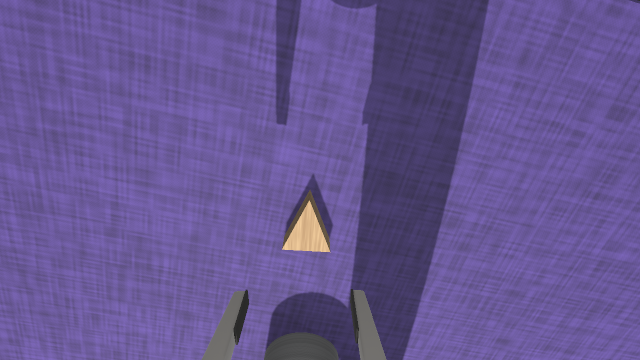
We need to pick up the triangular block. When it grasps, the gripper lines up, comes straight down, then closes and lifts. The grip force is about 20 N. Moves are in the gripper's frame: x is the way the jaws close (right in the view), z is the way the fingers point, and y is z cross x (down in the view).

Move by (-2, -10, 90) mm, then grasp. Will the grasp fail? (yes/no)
no
